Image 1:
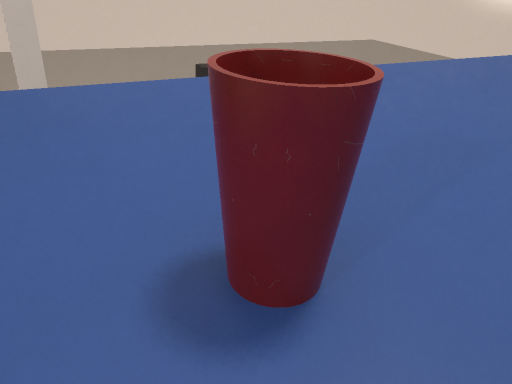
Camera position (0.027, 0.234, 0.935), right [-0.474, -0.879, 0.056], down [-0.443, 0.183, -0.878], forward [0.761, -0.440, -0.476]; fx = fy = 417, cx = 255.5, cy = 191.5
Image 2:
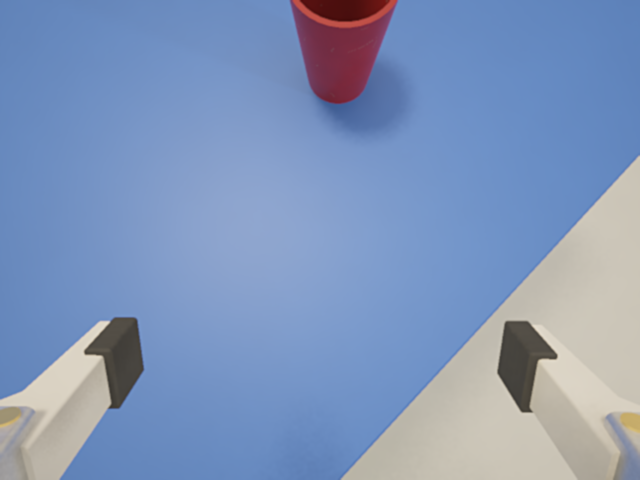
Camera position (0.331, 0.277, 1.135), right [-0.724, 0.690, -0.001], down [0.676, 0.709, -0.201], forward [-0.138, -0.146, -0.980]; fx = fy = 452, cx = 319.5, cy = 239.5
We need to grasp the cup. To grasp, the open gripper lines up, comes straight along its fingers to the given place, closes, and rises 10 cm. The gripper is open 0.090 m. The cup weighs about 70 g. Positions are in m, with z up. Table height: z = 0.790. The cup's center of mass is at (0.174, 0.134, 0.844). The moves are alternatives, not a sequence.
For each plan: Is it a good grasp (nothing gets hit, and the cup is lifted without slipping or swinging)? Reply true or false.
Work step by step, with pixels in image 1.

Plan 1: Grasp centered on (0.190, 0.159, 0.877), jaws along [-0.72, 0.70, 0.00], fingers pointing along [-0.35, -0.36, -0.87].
Open fingertips: (177, 149) and (250, 89)
Their height above the table: 0.087 m
Way in: clear.
The fingers overlap it by 0.023 m from their tips.
They meet a corner or a slope.
That's too steep for friction to hold.
Answer: false

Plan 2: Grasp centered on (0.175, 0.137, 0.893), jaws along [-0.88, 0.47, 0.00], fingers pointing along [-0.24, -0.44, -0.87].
Open fingertips: (279, 61) and (294, 117)
Their height above the table: 0.103 m
Way in: clear.
The fingers overlap it by 0.012 m from their tips.
Width at the pads: 0.071 m
Once gripped, the pads press on it about 5° from head-on.
Weight: about 70 g
Center of mass: (282, 186)
The pads can hold that.
Answer: true
